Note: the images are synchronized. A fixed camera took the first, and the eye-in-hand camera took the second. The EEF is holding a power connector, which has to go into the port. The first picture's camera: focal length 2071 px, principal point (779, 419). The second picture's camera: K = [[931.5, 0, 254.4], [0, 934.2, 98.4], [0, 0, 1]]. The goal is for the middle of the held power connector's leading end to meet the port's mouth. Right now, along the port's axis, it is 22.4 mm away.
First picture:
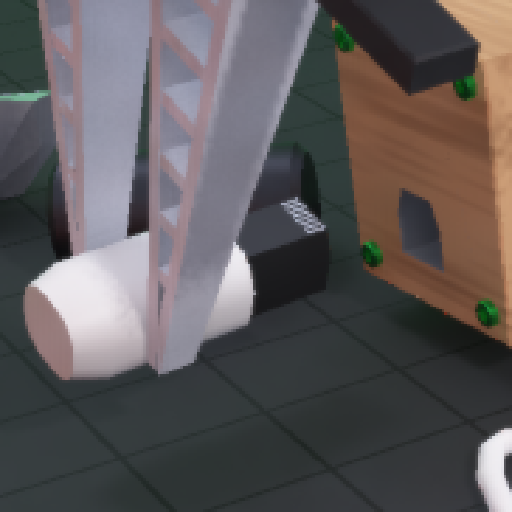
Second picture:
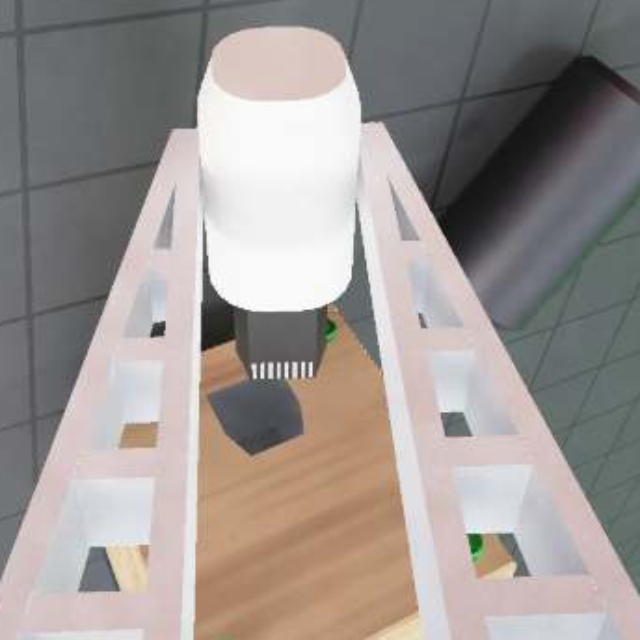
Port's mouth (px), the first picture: (419, 228)
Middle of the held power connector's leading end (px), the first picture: (309, 239)
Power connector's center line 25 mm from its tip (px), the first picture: (186, 283)
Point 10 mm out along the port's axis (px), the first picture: (373, 244)
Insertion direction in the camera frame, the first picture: [0.74, -0.33, 0.59]
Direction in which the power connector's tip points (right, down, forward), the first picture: [0.71, -0.36, 0.61]
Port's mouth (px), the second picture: (259, 411)
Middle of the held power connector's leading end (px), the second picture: (280, 342)
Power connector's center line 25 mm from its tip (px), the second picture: (279, 221)
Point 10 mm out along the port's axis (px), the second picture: (261, 373)
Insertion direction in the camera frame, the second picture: [-0.02, 0.80, 0.59]
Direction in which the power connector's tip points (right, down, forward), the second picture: [0.02, 0.80, 0.60]
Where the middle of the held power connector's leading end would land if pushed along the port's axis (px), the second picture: (275, 432)
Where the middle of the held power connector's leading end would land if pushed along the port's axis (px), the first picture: (414, 205)

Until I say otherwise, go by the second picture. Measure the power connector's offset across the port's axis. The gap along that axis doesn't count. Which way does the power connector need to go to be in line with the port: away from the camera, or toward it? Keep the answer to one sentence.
It needs to go away from the camera.

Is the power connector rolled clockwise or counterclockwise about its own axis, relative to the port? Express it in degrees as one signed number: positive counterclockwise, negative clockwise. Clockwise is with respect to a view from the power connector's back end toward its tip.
-24

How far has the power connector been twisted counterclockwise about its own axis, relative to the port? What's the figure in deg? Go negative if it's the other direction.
-24

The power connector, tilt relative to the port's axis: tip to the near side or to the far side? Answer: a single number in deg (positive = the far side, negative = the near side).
+1

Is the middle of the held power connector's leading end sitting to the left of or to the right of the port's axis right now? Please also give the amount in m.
0.003 m right

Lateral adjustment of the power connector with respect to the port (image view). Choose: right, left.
Left

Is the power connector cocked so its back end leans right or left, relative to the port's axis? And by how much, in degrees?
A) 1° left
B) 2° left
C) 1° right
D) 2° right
B

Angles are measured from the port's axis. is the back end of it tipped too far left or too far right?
left
